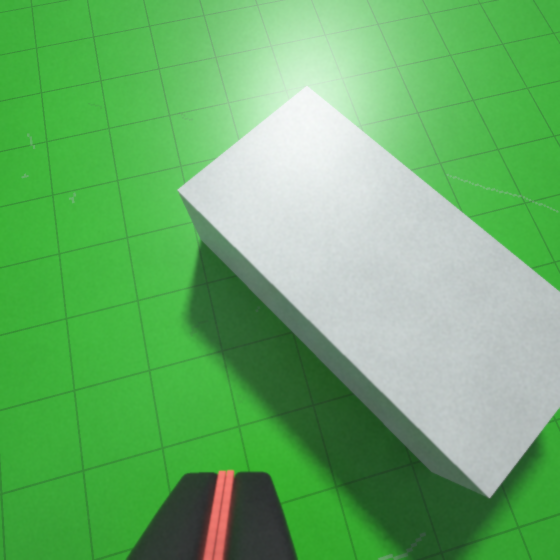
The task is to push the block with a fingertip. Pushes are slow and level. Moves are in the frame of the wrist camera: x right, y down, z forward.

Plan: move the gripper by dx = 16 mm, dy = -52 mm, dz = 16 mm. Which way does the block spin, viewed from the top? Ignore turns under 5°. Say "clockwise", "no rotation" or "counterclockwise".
clockwise

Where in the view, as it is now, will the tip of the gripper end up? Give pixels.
[304, 226]

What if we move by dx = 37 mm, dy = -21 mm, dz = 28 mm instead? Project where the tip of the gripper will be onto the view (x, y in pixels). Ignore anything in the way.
[380, 348]
